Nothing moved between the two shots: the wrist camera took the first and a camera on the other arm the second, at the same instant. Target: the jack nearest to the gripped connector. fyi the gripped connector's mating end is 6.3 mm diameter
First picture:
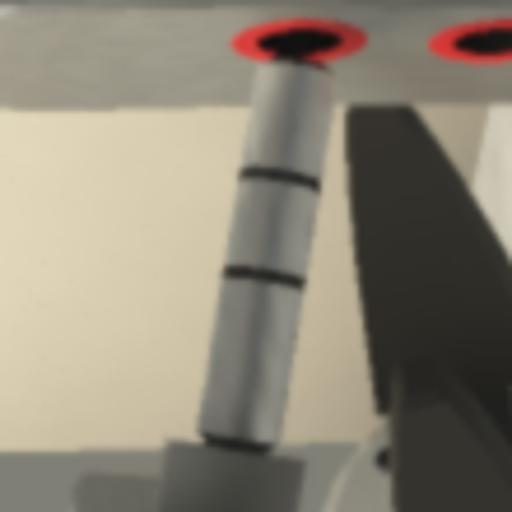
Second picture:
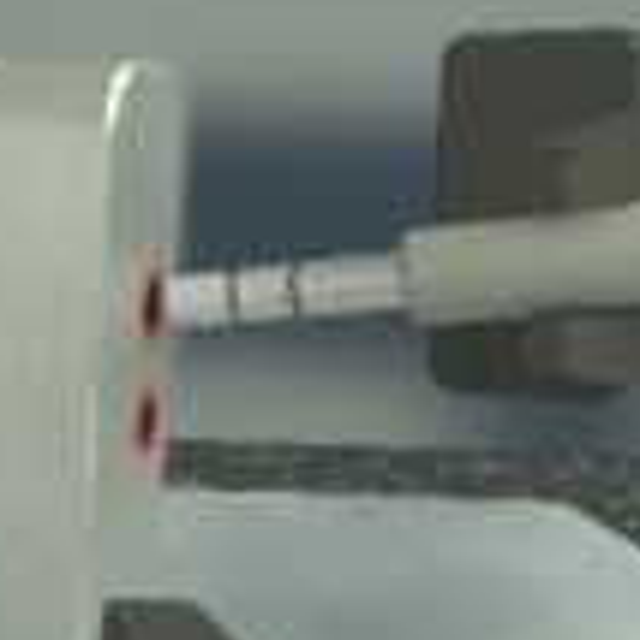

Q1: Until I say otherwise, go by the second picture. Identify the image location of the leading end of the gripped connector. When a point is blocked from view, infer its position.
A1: (166, 304)
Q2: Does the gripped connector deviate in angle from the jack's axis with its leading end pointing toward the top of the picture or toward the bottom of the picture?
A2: Down
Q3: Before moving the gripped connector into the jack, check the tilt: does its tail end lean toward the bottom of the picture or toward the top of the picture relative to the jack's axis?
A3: Up
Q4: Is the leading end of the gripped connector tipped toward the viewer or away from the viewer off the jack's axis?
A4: Away
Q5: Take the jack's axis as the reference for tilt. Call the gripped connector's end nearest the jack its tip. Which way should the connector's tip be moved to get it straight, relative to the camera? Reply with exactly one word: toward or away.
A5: toward
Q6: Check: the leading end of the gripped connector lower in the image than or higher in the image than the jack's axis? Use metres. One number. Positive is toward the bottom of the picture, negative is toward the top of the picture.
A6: -0.0001
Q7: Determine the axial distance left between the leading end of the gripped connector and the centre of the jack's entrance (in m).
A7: 0.0017
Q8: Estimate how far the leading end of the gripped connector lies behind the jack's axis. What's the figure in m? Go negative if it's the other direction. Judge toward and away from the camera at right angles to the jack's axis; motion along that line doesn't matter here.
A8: -0.0001
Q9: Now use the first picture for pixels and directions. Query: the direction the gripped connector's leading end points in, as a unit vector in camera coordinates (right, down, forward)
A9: [0.16, -0.99, 0.05]
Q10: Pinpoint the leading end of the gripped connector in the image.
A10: (299, 63)
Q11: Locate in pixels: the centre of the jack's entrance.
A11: (299, 42)
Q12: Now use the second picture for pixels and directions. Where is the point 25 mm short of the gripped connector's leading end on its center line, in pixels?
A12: (369, 282)
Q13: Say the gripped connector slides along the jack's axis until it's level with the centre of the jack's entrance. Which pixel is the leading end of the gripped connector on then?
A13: (153, 302)
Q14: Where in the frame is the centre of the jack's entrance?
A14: (153, 303)
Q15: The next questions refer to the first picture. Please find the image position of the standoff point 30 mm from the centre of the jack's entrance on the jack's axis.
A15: (314, 431)
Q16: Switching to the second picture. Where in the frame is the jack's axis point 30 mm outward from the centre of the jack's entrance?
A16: (402, 325)
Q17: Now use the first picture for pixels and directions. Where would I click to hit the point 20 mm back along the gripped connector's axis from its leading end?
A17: (257, 318)
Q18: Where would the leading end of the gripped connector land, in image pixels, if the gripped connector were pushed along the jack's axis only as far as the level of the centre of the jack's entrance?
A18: (298, 42)
